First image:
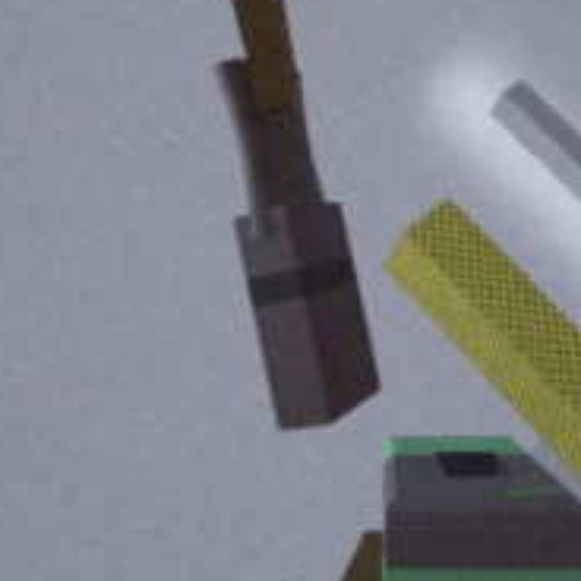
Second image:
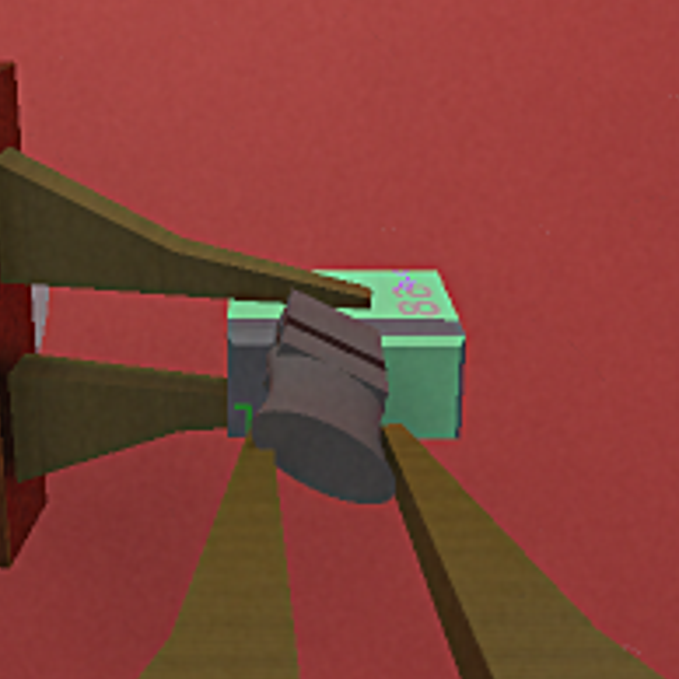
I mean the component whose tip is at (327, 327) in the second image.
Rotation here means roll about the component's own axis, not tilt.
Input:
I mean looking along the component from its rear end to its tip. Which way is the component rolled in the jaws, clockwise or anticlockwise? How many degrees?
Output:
Clockwise, 24.5°
